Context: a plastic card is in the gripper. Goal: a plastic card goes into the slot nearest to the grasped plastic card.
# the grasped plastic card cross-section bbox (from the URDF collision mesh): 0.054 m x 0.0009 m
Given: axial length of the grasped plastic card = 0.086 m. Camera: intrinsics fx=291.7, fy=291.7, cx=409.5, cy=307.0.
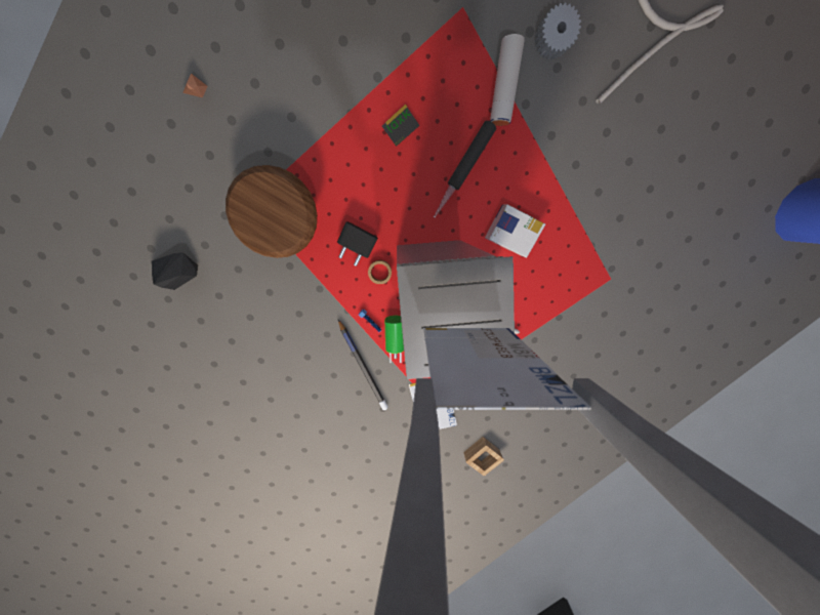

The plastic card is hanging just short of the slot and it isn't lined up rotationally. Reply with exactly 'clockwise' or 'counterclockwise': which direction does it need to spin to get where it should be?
counterclockwise
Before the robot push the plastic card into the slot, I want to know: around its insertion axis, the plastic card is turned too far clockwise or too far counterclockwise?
Too far clockwise
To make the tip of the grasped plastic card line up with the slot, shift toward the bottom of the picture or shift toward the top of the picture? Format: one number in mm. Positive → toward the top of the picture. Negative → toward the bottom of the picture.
0.1
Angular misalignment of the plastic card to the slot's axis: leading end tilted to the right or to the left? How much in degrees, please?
right, 2°
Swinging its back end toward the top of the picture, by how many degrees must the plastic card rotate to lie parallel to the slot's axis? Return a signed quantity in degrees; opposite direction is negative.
4
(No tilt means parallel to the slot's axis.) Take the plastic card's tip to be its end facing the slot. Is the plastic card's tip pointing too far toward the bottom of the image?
No
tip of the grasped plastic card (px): (466, 328)
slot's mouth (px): (462, 323)
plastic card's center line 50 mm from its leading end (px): (486, 363)
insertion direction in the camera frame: [-0.03, -0.18, 0.98]
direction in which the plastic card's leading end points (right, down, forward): [0.00, -0.25, 0.97]
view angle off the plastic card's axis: 22°
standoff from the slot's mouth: 12.5 mm
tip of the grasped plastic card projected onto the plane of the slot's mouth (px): (462, 323)
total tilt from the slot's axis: 5°
